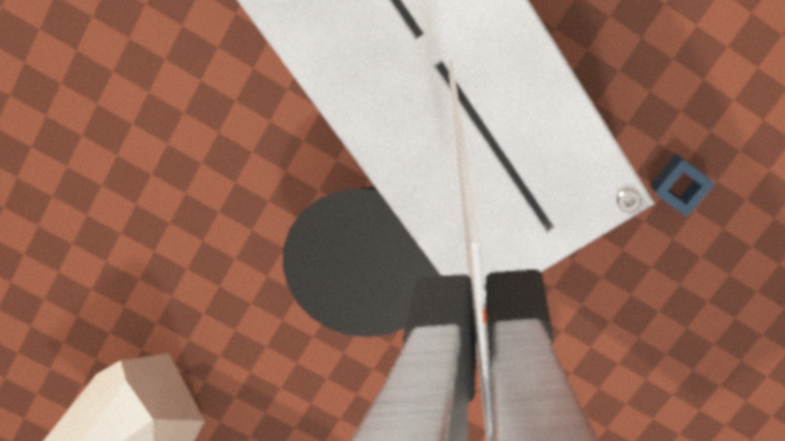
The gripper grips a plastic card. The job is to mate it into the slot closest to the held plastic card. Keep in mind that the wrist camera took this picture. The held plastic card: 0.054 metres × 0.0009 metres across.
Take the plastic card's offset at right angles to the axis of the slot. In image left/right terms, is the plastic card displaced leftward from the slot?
Yes
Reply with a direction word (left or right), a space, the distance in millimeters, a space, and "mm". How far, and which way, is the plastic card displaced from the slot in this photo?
left 8.9 mm
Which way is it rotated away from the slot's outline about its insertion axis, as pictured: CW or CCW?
CW
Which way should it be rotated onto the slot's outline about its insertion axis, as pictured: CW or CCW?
CCW
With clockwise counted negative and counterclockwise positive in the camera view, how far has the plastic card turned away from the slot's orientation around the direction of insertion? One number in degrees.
-29.0°
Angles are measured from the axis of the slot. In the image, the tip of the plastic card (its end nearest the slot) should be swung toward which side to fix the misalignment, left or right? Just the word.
right
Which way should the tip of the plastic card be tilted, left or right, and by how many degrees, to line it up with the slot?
Right, 3.6 degrees
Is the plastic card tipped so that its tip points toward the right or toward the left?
Its tip points toward the left.
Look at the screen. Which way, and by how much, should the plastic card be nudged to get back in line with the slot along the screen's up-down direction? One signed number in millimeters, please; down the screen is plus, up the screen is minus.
+3.0 mm
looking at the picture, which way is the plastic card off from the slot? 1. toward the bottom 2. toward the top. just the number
2
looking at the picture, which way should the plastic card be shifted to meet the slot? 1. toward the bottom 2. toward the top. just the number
1
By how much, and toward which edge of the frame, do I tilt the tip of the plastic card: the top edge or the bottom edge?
5.0° toward the bottom edge
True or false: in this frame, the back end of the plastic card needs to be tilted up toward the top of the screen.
True
